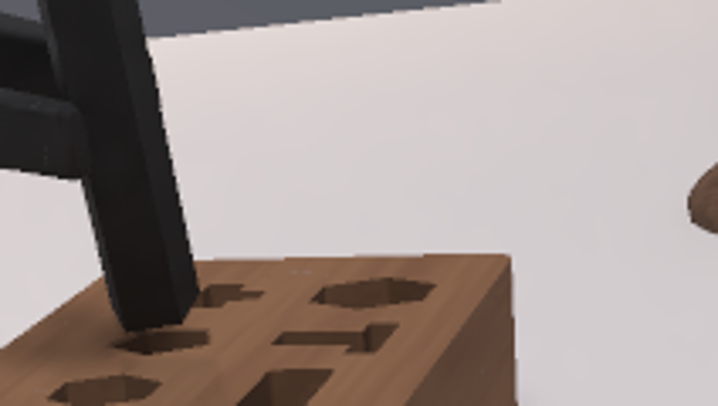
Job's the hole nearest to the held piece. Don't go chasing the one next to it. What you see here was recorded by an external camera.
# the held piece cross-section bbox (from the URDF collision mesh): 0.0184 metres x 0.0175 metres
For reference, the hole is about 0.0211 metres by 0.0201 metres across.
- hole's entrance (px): [163, 340]
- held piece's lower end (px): [155, 307]
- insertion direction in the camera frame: [0.11, 0.95, 0.31]
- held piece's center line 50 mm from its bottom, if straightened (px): [132, 57]
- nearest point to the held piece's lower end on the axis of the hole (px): [160, 302]
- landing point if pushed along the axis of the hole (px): [158, 344]
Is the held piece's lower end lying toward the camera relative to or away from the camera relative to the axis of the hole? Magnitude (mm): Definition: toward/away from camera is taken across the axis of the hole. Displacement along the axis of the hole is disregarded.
Unclear from this view: probably between 10 mm toward and 3 mm away. A closer look or another angle would help.
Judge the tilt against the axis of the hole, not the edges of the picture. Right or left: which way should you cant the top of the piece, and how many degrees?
Right, 7 degrees
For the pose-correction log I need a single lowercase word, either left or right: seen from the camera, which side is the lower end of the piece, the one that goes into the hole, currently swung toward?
right
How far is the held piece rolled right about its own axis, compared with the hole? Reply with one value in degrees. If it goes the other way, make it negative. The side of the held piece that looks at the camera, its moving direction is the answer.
-23
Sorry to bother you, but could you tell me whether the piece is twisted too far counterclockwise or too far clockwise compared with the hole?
Clockwise
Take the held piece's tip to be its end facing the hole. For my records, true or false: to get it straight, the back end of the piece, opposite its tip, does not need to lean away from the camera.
False
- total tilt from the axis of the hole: 20°
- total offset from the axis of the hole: 4 mm
